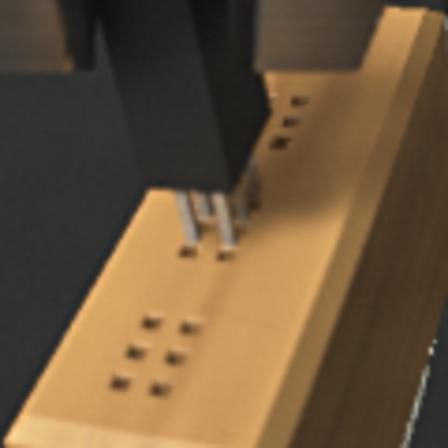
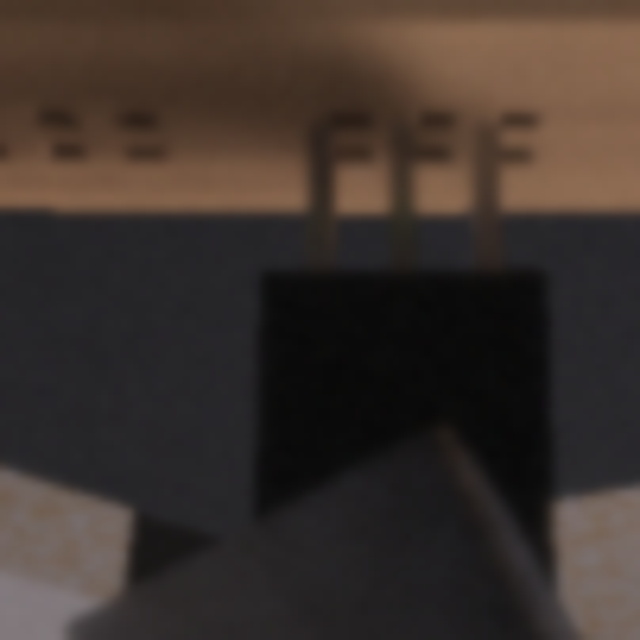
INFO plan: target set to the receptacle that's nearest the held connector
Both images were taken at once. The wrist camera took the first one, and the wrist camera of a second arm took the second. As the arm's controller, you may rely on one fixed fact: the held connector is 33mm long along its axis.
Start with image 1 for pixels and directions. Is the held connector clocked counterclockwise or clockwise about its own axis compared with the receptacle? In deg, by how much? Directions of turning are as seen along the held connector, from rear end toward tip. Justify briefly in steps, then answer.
Across its tip, its midline runs from (202, 214) to (249, 217)
Matched to the receptacle, that would run from (202, 213) to (249, 217)
So it's rolled about 0°
So: 0°

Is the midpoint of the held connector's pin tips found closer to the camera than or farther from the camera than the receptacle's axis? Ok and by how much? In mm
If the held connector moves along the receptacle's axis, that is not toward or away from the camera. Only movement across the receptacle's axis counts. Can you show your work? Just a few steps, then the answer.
Image 1: tip at (225, 215), receptacle at (221, 226)
Image 2: tip at (403, 144), receptacle at (434, 140)
Let g be the gap along the axis, d the offset away from image 1's camera, and s the offset to the right in image 1
s ≈ 0.6 mm
In image 1 it looks 0.9 mm out along the axis: 0.77 g + 0.63 d = 0.9
In image 2 it looks -1.3 mm across the axis (right is positive): -0.9 d - 0.43 s = -1.3
Solving: g = 0.2 mm, d = 1.2 mm
So: farther, 1.2 mm
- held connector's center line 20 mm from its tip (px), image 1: (181, 29)
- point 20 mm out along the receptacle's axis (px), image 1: (179, 40)
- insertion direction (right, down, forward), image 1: [0.17, 0.87, 0.46]
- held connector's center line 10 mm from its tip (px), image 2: (404, 363)
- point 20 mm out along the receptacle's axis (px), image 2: (437, 591)
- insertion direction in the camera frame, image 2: [0.00, -0.83, 0.56]
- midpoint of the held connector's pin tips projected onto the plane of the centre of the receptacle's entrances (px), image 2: (403, 140)
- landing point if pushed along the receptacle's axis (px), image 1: (225, 217)

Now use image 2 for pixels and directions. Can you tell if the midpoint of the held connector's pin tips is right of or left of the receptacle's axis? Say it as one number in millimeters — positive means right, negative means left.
-1.3

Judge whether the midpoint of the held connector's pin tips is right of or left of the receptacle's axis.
left
